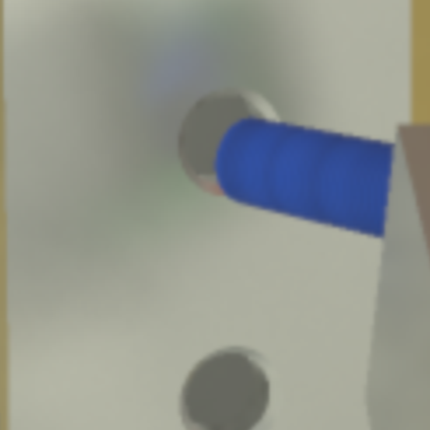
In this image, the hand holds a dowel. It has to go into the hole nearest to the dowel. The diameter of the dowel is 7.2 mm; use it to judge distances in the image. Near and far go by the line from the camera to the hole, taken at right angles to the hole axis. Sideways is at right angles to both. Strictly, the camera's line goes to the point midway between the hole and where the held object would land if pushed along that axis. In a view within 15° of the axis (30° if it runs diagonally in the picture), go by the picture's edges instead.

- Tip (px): (249, 160)

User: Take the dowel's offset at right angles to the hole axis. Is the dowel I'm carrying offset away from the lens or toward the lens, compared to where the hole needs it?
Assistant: It's offset toward the lens.

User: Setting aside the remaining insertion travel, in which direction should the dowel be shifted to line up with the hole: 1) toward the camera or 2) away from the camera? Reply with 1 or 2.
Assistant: 2

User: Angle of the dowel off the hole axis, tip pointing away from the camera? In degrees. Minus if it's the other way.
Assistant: -15

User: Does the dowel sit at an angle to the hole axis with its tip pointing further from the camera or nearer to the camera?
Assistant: Nearer
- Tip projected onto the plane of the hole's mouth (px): (218, 142)
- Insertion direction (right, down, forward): [-0.26, -0.09, 0.96]
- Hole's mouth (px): (230, 142)

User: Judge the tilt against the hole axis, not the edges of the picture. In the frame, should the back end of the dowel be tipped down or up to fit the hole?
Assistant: down

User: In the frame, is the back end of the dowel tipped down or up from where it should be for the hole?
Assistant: up
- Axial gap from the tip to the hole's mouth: 0.77 cm
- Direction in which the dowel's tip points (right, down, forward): [-0.56, -0.04, 0.83]
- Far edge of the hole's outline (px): (266, 162)
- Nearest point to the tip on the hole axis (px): (262, 160)
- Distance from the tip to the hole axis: 0.11 cm
